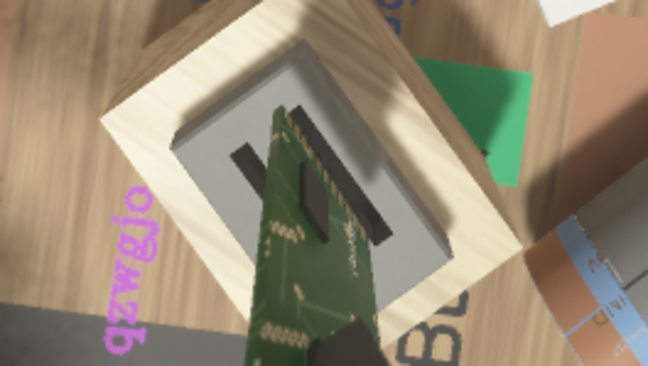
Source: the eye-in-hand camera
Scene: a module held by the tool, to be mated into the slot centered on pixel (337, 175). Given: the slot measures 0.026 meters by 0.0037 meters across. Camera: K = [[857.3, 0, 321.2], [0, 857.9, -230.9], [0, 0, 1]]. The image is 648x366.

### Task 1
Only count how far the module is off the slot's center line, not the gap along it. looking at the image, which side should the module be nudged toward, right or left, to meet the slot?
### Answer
right

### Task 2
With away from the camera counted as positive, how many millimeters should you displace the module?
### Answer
4.8 mm

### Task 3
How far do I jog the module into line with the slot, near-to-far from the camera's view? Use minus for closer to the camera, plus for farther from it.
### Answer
+4.8 mm

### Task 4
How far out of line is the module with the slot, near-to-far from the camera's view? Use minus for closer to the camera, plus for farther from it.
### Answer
-4.8 mm

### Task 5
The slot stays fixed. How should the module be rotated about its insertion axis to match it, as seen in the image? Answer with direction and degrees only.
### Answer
counterclockwise 2.8 degrees

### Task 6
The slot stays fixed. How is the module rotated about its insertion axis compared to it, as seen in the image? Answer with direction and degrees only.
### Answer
clockwise 2.8 degrees

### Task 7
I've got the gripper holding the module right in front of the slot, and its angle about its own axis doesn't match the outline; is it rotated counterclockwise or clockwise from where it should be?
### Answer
It's rotated 2.8° clockwise from where it should be.
